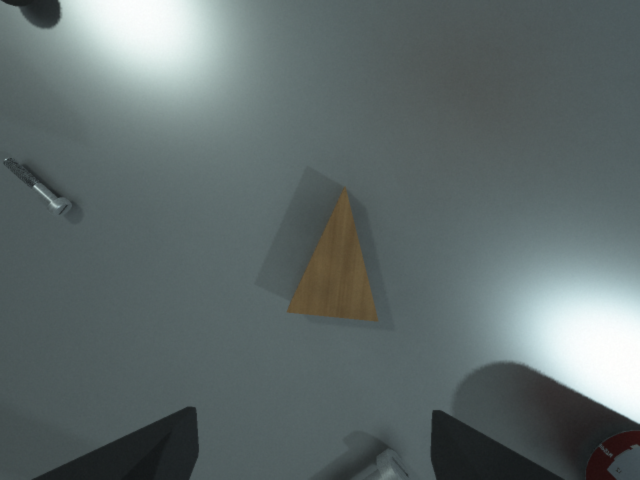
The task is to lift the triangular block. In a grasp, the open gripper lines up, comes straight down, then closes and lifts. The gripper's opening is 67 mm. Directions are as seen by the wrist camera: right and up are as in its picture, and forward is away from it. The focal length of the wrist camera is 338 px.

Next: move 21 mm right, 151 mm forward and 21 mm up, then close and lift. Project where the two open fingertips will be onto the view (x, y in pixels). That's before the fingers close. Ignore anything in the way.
(300, 286) and (391, 286)

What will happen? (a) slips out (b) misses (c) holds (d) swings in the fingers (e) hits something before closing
e
